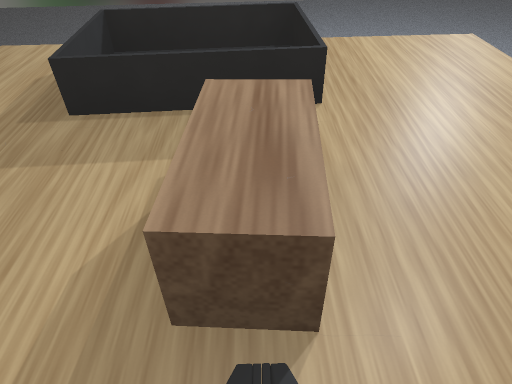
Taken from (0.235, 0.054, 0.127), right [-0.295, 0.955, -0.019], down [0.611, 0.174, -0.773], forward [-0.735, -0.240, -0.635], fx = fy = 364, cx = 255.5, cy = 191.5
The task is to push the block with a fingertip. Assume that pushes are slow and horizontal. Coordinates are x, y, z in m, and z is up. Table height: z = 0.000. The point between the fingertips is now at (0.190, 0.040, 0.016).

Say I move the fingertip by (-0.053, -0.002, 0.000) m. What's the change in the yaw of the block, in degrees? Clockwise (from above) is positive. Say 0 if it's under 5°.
-11

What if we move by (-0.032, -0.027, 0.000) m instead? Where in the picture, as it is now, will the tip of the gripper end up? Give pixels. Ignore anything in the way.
(216, 277)
